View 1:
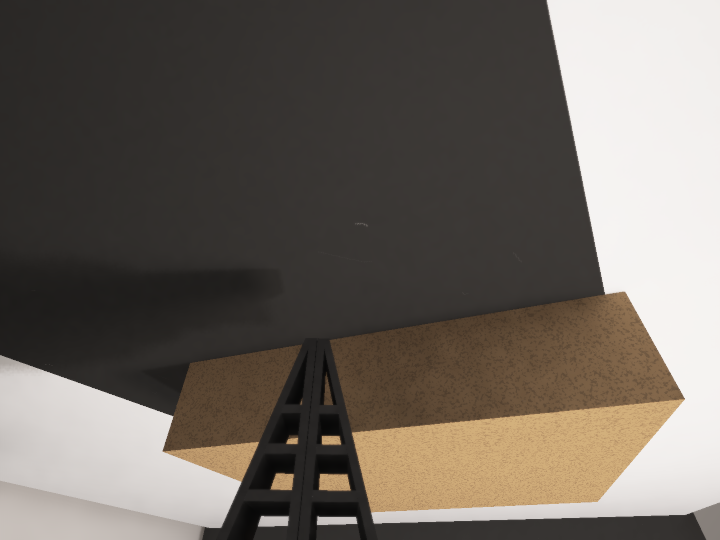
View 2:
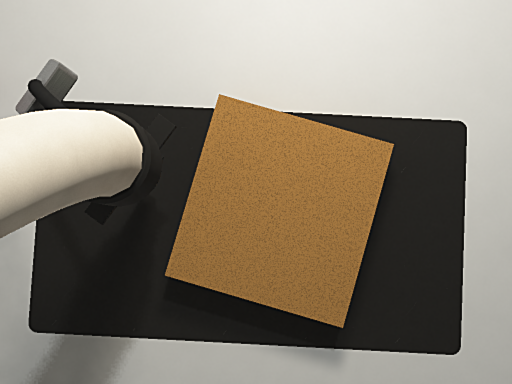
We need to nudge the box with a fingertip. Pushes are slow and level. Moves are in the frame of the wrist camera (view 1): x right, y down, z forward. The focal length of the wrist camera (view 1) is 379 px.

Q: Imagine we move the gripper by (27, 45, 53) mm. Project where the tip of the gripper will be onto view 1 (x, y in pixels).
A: (389, 422)

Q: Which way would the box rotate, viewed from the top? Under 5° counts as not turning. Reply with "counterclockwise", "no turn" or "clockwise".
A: no turn

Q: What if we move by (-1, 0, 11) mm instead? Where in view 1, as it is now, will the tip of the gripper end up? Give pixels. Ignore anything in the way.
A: (318, 343)

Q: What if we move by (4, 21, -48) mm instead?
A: (313, 506)

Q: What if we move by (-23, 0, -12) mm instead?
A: (235, 358)

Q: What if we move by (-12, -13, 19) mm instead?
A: (290, 304)

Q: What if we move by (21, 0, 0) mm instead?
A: (384, 349)

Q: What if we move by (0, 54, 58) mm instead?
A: (331, 437)
